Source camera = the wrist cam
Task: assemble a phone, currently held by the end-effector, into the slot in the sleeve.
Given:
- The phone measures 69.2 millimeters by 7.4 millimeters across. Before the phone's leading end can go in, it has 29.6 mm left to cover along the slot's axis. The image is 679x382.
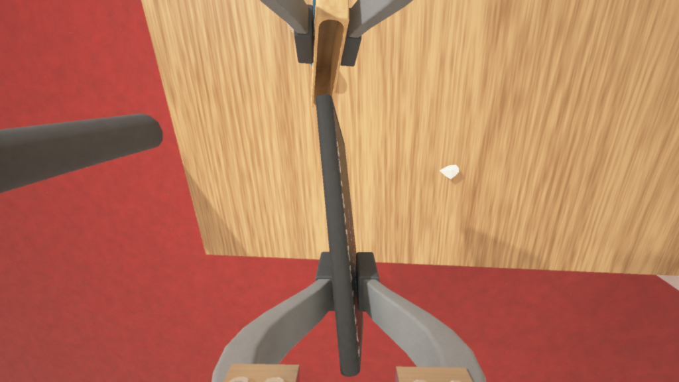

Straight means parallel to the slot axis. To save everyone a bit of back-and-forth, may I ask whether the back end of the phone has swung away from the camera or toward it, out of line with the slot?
Away

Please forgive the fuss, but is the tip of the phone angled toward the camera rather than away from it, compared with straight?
Yes

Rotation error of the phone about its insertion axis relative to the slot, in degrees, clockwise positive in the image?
-13.7

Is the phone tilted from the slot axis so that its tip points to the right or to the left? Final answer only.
left

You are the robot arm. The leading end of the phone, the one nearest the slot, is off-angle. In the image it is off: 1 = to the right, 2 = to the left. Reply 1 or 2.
2

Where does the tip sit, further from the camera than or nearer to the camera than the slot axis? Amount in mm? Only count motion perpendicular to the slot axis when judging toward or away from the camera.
3.4 mm further

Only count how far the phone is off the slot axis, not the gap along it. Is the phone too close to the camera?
No.

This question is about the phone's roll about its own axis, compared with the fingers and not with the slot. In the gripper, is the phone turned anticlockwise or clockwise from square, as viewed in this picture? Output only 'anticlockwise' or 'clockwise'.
anticlockwise

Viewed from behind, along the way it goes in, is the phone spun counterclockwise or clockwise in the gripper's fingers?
counterclockwise

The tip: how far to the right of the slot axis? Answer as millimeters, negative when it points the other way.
4.4

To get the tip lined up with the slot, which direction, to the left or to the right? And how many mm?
4.4 mm left

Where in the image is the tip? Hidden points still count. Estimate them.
(332, 125)

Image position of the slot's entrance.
(325, 73)

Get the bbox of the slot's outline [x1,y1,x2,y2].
[313, 21, 343, 106]

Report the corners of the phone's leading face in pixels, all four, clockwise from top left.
(315, 95), (329, 93), (343, 144), (334, 145)

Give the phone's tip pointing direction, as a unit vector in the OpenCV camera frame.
[-0.10, -0.98, 0.16]

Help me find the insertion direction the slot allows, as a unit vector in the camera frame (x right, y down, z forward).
[0.01, -0.98, 0.22]

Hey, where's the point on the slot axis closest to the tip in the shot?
(324, 122)

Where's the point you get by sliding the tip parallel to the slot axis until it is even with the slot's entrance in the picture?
(333, 77)

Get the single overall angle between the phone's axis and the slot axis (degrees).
6.8
